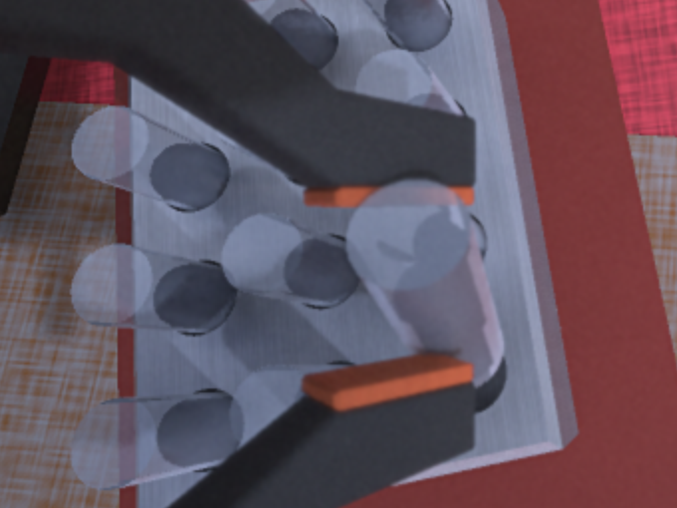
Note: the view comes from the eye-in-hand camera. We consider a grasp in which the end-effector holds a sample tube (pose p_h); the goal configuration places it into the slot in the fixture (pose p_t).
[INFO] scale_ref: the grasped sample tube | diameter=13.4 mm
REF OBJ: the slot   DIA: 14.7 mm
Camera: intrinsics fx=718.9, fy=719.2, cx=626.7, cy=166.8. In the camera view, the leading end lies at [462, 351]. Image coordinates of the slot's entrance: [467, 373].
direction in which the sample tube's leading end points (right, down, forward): [-0.06, 0.52, 0.85]
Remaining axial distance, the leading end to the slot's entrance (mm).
Can't tell exactly from nearly end-on: about 8 to 23 mm. A side view would settle it.
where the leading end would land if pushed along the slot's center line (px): [490, 353]
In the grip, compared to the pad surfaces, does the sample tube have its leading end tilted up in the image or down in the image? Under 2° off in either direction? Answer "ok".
down
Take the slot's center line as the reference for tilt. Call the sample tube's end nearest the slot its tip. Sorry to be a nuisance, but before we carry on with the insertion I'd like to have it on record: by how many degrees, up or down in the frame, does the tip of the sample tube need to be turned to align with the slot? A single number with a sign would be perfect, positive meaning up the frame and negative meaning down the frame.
+16°
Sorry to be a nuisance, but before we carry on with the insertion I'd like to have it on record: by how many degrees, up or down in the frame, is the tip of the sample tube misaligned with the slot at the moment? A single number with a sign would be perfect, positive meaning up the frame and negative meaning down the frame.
-16°
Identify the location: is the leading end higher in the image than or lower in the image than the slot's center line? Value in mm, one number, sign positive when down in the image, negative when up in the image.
-3.8
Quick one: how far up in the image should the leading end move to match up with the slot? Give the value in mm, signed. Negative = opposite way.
-3.8
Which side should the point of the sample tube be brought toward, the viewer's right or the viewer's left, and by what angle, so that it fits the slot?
The viewer's right, 5°
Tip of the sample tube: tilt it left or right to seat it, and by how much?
Right by 5°
